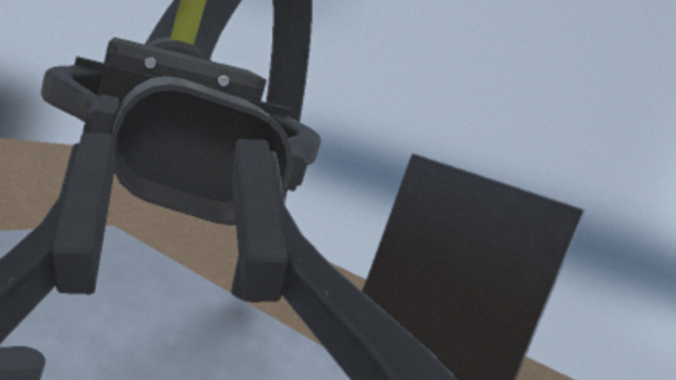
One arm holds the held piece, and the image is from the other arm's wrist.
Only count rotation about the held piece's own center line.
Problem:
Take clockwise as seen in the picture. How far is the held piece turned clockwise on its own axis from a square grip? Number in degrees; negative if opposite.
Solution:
5
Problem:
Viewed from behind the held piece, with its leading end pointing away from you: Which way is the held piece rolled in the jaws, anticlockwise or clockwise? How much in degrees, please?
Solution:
anticlockwise, 5°
